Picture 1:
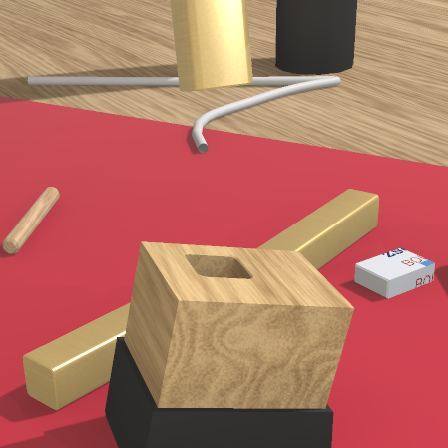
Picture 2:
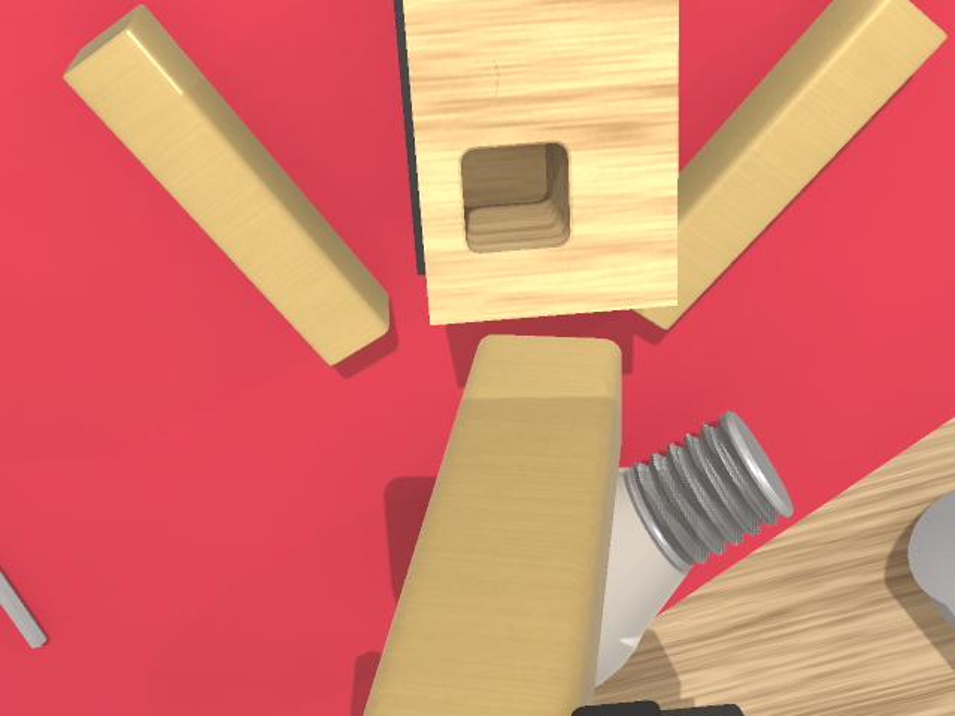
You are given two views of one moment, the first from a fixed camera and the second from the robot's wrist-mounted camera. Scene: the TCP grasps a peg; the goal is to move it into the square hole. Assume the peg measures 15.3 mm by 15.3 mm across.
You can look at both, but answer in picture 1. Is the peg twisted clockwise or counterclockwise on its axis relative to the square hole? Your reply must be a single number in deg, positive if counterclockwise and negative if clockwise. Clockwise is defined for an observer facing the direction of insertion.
0
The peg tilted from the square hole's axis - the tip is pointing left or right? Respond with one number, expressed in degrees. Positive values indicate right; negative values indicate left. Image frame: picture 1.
17
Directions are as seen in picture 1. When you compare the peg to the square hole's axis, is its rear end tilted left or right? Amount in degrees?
Left, 17 deg
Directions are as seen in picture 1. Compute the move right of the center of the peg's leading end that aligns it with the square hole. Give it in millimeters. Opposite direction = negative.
9.7
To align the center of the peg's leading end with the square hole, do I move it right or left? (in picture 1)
Right
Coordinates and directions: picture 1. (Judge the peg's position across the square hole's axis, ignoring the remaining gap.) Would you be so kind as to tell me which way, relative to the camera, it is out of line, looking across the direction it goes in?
Toward the camera
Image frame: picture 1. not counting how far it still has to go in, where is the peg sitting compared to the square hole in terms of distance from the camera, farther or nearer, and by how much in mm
nearer, 2.5 mm
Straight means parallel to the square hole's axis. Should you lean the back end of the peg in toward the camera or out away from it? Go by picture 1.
toward
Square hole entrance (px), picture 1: (218, 265)
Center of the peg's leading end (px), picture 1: (215, 87)
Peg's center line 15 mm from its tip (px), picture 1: (209, 24)
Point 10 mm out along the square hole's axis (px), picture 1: (225, 231)
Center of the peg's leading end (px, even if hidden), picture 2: (551, 392)
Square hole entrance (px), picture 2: (516, 199)
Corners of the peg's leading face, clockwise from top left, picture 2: (481, 335), (618, 340), (618, 447), (490, 440)
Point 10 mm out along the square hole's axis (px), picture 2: (523, 217)
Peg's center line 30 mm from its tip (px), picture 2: (509, 599)
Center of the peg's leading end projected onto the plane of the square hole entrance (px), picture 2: (511, 265)
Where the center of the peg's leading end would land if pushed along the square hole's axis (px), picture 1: (182, 261)
